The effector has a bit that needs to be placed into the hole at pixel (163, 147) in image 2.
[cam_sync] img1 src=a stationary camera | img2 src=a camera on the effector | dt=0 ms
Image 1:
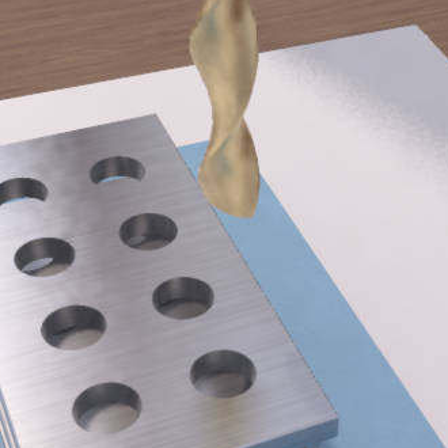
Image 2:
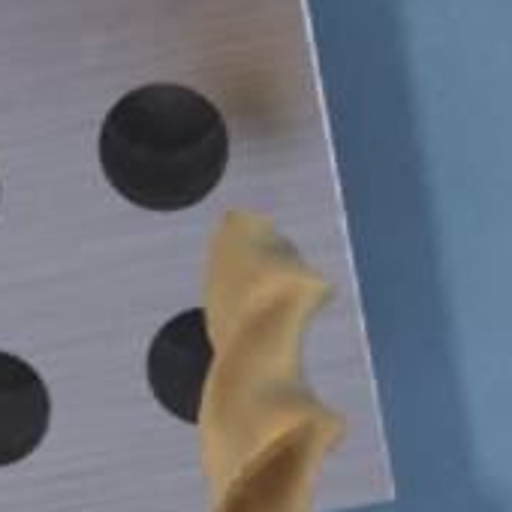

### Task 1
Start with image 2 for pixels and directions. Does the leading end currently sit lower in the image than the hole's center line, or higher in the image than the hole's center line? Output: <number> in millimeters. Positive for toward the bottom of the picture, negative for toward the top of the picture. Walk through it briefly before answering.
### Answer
Leading end at (269, 259), hole at (163, 147)
Gap along the axis ≈ 27.7 mm
Pushed straight in, it lands at (258, 182)
Its miss has a component of 35.3 px toward the bottom of the picture
Scale that way ≈ 9.48 px/mm
Offset = 35.3 / 9.48 = 3.7 mm
Answer: +3.7
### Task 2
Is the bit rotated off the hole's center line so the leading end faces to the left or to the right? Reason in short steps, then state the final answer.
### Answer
Leading end at (269, 259)
50 mm back along its center line: (275, 486)
If it were straight, that would be at (294, 446)
The difference has a component of 19.3 px to the left
At about 12.81 px/mm, that's 19.3 / 12.81 = 1.5 mm
Its rear end leans asin(1.5 / 50) = 2° that way, so its leading end points to the right
Answer: Right
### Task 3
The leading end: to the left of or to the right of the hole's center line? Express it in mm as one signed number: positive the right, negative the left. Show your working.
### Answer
Leading end at (269, 259), hole at (163, 147)
Gap along the axis ≈ 27.7 mm
Pushed straight in, it lands at (258, 182)
Its miss has a component of 94.1 px to the right
Scale that way ≈ 9.65 px/mm
Offset = 94.1 / 9.65 = 9.8 mm
Answer: +9.8
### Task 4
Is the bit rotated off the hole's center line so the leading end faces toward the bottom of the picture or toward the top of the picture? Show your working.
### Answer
Leading end at (269, 259)
50 mm back along its center line: (275, 486)
If it were straight, that would be at (294, 446)
The difference has a component of 39.7 px toward the bottom of the picture
At about 11.98 px/mm, that's 39.7 / 11.98 = 3.3 mm
Its rear end leans asin(3.3 / 50) = 4° that way, so its leading end points toward the top of the picture
Answer: Up
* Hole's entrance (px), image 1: (183, 297)
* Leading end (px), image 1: (229, 203)
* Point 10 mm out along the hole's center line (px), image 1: (181, 263)
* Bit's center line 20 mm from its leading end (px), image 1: (226, 125)
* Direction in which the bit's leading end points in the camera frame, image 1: [-0.03, 0.70, 0.71]
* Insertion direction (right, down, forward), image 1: [-0.05, 0.75, 0.66]
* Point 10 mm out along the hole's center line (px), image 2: (164, 173)
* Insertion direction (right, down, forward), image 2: [-0.04, -0.42, 0.91]
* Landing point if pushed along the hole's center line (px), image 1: (230, 303)
